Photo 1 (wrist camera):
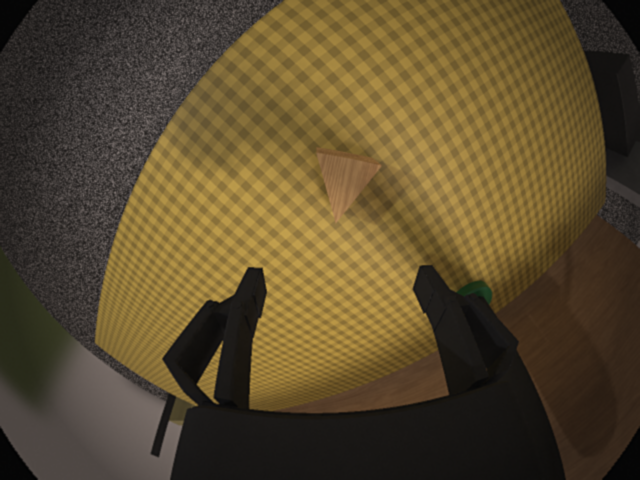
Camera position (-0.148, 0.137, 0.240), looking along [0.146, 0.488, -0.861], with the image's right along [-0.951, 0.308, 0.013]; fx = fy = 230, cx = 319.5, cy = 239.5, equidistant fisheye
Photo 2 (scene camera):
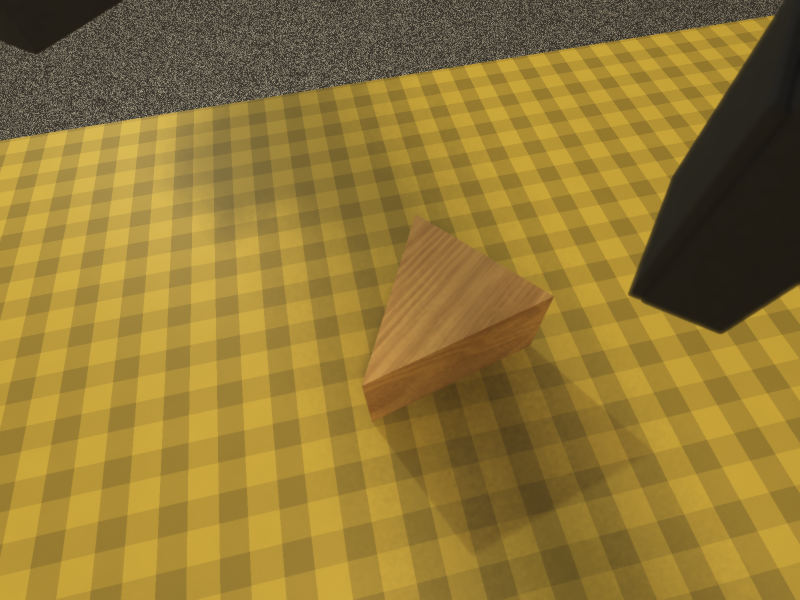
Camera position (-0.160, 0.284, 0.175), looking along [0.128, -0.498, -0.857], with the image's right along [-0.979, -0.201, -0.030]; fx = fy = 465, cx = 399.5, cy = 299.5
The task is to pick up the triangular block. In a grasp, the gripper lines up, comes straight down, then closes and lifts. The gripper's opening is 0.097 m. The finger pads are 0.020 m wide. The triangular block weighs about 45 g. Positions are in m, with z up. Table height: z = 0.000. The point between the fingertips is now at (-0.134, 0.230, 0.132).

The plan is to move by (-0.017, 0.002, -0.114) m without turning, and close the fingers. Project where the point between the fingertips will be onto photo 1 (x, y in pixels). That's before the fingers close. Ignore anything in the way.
(348, 204)

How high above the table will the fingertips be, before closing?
0.017 m

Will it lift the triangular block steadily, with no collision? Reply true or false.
true

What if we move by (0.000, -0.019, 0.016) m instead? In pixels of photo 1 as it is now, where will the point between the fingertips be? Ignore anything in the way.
(336, 273)

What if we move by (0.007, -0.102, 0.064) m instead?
(204, 115)

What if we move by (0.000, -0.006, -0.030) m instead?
(336, 246)

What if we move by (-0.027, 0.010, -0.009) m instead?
(385, 271)
